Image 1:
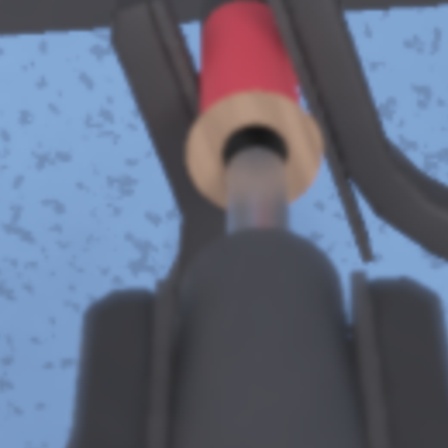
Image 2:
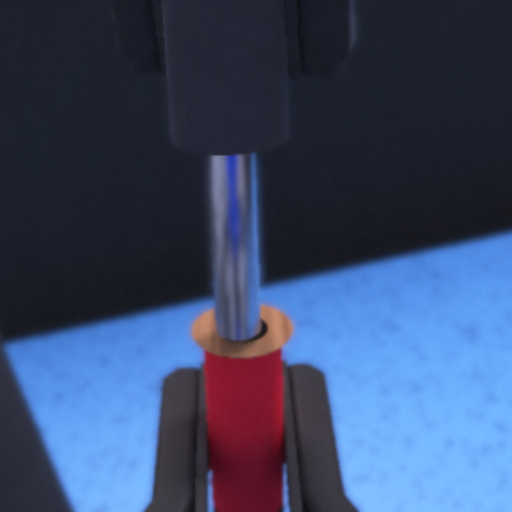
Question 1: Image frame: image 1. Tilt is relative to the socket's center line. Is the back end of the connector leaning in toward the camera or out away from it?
toward
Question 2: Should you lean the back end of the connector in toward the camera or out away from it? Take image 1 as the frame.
away
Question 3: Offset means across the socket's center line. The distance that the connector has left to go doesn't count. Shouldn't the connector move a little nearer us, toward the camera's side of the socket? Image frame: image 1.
Yes
